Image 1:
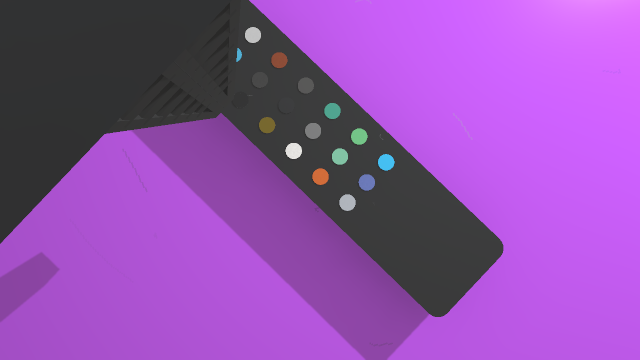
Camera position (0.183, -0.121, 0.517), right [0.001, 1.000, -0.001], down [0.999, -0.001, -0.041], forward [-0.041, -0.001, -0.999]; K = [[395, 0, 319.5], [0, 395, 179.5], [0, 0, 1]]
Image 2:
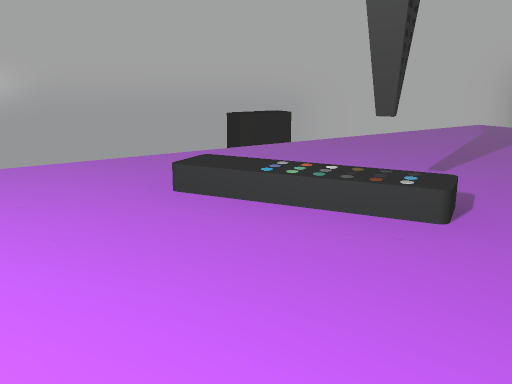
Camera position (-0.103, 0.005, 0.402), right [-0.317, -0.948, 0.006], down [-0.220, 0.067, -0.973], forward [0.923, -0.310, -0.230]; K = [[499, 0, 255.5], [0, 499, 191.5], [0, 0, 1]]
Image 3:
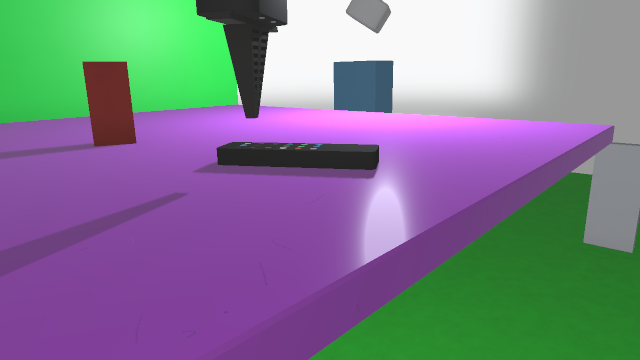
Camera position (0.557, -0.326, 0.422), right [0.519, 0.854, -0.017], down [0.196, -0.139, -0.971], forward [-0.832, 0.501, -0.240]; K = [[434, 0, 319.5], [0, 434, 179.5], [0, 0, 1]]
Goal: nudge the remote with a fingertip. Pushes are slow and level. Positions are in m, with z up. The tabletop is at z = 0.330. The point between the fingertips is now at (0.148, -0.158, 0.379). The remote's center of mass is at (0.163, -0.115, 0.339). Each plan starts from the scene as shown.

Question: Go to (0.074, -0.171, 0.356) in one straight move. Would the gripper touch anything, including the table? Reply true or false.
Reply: false

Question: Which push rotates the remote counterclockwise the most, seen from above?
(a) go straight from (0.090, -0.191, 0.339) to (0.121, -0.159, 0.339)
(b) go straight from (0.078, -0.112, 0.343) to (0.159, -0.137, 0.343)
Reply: (b)

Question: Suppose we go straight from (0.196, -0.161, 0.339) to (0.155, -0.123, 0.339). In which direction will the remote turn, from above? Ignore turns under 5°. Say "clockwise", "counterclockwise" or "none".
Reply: clockwise

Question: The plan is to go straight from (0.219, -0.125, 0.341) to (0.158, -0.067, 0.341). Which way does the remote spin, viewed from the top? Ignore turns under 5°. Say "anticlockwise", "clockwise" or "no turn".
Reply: anticlockwise

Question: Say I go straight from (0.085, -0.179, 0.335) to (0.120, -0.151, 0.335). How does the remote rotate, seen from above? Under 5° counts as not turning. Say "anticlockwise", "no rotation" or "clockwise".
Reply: no rotation

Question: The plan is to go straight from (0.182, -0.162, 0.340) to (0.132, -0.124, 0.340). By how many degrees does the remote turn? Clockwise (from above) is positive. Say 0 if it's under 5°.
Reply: 28

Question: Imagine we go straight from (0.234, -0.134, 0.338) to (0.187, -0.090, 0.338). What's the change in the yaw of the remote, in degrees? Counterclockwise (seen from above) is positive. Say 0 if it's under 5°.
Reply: 17

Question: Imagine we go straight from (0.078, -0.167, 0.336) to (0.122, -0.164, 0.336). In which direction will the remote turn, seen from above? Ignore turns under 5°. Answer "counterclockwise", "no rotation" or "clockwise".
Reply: counterclockwise

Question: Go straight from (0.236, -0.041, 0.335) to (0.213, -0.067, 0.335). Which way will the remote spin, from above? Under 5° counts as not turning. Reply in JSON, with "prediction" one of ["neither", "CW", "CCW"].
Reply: {"prediction": "neither"}

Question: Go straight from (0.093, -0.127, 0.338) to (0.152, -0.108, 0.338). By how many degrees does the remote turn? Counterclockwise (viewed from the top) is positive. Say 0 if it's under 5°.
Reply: 0

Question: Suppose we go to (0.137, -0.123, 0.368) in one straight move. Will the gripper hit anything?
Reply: No.
